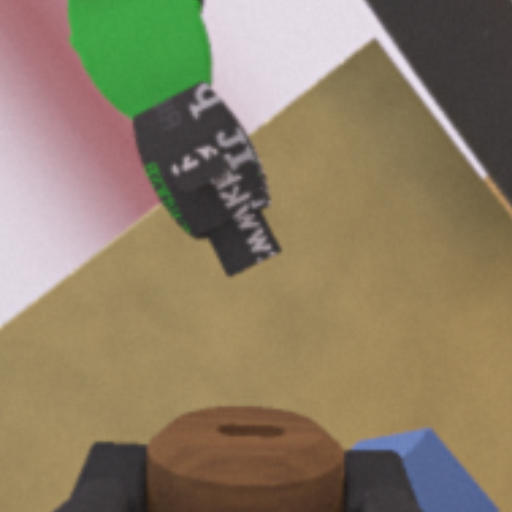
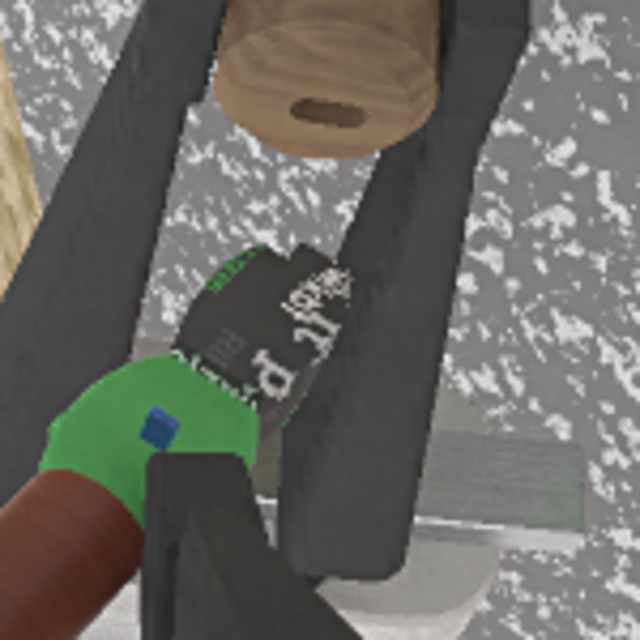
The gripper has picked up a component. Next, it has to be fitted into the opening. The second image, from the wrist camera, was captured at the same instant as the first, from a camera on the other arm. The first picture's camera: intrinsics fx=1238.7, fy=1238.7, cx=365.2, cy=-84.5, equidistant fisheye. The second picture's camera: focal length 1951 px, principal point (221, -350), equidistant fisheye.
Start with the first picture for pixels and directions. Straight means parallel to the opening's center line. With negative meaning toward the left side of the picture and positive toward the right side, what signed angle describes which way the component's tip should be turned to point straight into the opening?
-29°
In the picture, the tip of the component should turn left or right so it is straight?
left
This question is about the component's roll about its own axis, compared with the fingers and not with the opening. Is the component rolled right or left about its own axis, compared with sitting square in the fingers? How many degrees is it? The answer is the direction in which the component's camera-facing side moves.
left, 12°
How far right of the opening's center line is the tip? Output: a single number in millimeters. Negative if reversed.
0.0
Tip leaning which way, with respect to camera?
Toward the camera.
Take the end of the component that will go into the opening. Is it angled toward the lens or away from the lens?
Toward the lens
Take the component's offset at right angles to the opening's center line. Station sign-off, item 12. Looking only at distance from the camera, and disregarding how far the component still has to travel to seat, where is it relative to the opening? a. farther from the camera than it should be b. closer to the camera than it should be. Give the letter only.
a
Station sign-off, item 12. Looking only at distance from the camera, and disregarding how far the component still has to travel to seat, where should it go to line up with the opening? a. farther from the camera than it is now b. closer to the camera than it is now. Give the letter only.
b
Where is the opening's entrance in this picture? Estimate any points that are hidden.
(251, 430)
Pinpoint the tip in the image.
(255, 264)
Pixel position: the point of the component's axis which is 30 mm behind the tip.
(131, 17)
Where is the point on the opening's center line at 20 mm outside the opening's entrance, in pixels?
(255, 249)
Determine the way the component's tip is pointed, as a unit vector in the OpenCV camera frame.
[0.47, 0.85, -0.25]
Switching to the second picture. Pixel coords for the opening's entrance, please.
(329, 113)
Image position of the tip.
(323, 266)
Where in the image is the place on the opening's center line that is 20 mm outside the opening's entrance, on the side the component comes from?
(317, 297)
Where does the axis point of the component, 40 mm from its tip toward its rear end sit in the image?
(59, 552)
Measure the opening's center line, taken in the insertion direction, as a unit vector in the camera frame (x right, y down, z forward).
[0.08, -0.64, 0.76]
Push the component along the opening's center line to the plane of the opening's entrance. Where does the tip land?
(333, 101)
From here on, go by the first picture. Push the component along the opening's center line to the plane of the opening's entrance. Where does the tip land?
(251, 425)
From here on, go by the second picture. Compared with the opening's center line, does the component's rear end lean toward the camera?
yes
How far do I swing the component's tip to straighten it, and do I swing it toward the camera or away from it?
20°, toward the camera
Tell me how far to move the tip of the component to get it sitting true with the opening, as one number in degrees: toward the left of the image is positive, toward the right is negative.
26°
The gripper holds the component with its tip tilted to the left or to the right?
The tip is tilted to the right.
